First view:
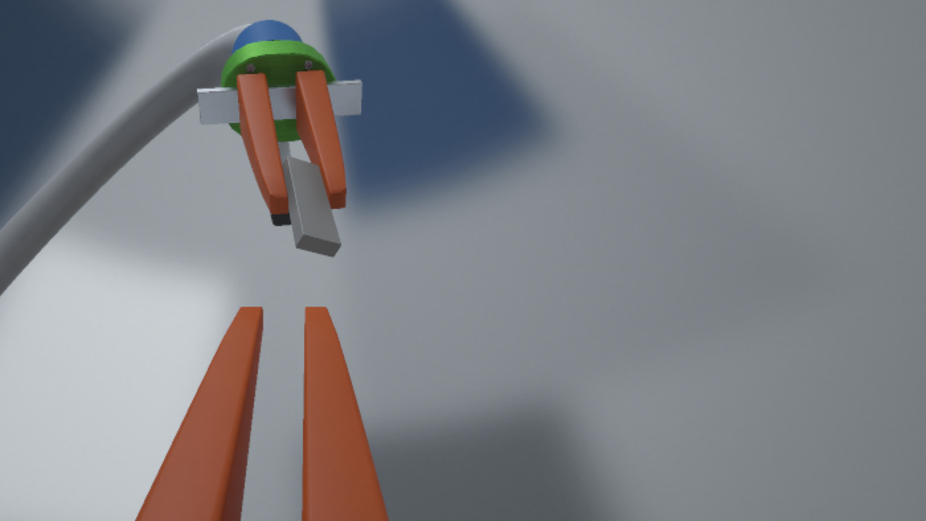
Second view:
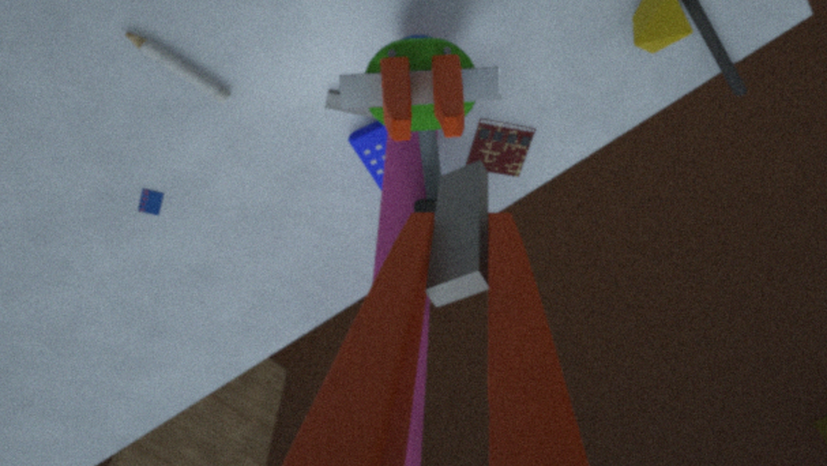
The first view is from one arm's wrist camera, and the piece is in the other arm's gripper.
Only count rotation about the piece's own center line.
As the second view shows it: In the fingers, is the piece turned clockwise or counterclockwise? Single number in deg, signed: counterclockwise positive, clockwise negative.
25
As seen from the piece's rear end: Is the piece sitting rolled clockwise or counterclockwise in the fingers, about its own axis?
counterclockwise
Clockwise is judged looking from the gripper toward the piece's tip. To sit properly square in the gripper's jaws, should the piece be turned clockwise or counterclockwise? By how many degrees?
25° clockwise
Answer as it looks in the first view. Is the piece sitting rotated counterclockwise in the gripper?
no
